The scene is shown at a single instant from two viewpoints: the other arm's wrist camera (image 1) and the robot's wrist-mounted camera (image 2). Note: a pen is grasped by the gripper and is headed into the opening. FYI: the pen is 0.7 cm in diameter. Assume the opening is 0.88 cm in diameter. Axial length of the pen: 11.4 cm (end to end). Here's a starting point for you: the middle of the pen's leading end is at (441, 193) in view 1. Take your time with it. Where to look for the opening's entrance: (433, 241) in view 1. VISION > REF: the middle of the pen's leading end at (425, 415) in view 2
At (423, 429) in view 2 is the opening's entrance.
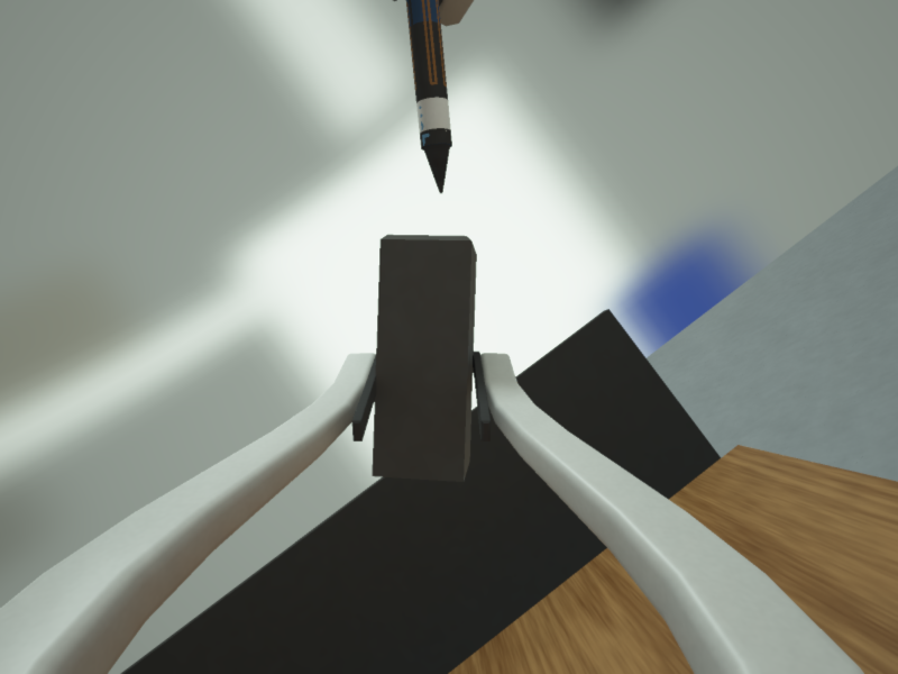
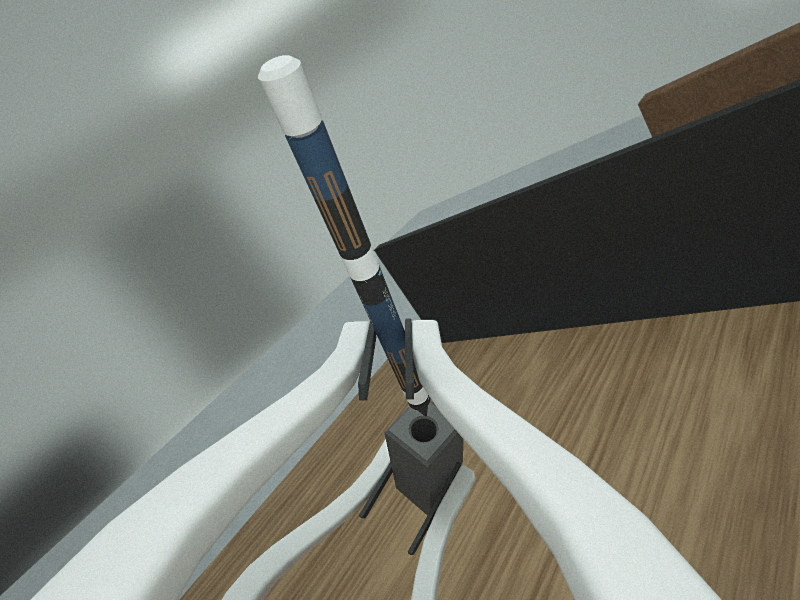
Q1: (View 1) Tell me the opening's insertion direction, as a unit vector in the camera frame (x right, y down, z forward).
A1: [-0.03, 1.00, 0.00]

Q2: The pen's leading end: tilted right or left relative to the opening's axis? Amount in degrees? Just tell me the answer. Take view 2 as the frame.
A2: Right, 9.6°

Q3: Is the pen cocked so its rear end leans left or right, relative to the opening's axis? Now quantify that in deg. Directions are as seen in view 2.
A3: Left, 9.6°

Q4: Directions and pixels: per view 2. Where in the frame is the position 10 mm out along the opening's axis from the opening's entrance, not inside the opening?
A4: (422, 414)

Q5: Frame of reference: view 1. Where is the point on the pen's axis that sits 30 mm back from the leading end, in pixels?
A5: (427, 53)

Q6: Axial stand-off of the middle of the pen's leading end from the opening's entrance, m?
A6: 0.0107 m

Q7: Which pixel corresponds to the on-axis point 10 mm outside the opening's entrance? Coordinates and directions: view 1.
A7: (435, 196)

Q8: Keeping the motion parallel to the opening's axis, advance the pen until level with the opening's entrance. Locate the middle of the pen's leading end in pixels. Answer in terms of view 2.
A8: (427, 431)

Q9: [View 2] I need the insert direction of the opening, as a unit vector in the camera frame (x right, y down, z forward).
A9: [0.08, 0.67, 0.74]

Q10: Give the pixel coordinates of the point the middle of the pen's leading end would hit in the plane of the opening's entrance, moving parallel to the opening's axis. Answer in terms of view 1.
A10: (439, 241)

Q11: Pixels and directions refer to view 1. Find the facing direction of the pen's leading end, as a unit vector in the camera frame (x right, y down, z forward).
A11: [0.10, 0.99, 0.11]

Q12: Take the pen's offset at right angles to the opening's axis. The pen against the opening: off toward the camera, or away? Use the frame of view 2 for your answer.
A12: toward the camera

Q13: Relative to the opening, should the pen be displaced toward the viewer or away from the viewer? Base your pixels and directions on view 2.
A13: Away from the viewer

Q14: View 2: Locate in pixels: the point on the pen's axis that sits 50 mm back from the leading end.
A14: (384, 318)

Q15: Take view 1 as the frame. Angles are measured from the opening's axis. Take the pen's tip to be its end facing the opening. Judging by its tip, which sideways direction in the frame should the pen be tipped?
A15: Left

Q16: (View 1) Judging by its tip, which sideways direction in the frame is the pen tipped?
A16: Right
